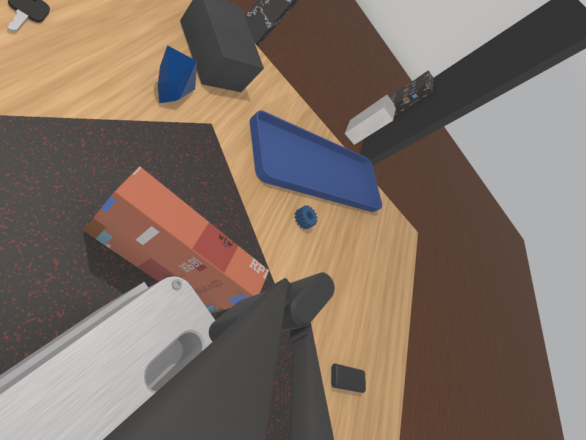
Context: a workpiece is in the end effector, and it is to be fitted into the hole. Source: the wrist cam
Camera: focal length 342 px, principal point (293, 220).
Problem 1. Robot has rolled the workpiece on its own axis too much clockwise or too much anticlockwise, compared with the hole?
clockwise
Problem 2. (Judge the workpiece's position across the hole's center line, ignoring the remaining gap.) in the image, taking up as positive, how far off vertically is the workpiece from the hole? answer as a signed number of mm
+10 mm
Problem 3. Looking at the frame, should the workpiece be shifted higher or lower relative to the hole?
Lower
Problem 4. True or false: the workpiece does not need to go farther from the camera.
True
